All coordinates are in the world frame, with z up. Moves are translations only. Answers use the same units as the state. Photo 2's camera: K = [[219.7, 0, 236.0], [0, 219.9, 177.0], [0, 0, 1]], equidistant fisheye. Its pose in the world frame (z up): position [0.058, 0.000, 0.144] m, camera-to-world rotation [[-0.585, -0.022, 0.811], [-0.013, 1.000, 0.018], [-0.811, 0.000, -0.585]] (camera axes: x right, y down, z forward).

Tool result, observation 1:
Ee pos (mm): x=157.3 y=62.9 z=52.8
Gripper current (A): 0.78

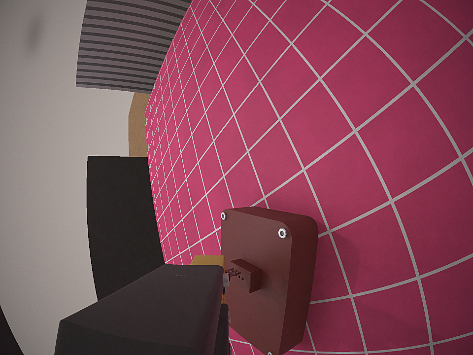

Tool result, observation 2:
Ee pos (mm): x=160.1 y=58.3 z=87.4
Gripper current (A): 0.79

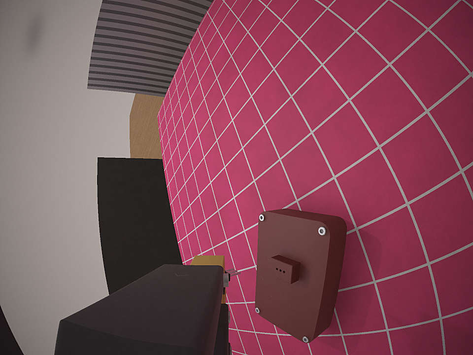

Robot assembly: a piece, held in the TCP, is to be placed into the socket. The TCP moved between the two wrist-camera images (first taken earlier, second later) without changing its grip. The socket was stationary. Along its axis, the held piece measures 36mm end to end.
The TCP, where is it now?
x=160.1 y=58.3 z=87.4

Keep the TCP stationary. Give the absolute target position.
x=160.1 y=58.3 z=87.4

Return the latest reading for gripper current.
0.79 A

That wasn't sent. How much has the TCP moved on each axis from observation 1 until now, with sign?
x=2.8 y=-4.6 z=34.6
